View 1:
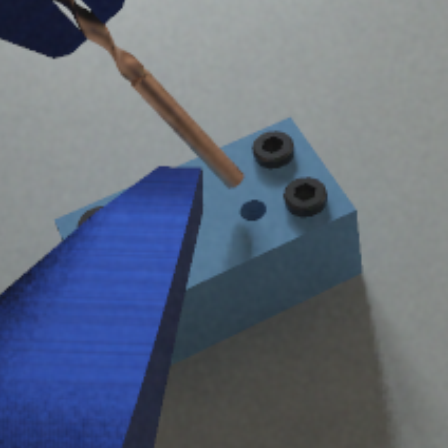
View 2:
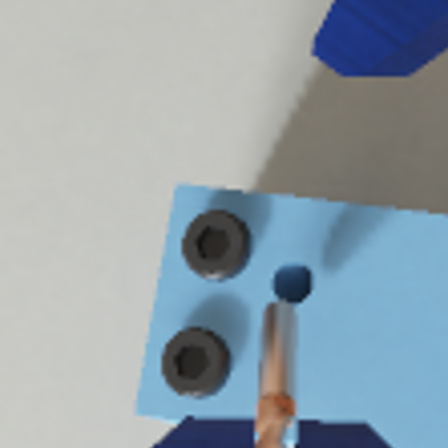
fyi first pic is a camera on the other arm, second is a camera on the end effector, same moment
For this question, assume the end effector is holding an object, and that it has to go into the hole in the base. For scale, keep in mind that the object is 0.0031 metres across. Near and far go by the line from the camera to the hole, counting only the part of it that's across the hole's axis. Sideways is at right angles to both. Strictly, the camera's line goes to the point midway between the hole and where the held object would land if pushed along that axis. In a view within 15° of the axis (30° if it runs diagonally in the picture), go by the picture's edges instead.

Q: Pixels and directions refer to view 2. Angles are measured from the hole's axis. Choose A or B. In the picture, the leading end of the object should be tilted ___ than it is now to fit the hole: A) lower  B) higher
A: A
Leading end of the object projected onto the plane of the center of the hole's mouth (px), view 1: x=239, y=196
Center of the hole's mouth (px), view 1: x=253, y=210
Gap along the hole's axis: 3 mm
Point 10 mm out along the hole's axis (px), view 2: x=254, y=264
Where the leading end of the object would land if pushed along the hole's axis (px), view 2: x=292, y=321
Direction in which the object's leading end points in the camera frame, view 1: [0.57, 0.68, 0.46]
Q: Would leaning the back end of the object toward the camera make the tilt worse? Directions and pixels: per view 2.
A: Yes
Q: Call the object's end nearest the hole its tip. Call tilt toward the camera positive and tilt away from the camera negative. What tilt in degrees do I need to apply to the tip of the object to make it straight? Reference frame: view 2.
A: +29°
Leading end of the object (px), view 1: x=236, y=182
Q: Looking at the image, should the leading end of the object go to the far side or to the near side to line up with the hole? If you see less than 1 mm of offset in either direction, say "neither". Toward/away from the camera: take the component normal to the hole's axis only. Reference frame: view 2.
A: Far side
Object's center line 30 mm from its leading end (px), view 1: x=100, y=36
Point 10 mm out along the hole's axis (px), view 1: x=244, y=166
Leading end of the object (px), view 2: x=279, y=316
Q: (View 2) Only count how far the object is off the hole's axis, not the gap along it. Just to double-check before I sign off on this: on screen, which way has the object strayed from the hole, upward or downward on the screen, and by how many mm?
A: Downward, 3 mm
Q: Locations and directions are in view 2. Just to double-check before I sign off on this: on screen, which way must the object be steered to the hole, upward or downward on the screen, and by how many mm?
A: Upward, 3 mm
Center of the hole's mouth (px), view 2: x=293, y=283
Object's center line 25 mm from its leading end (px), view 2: x=276, y=425
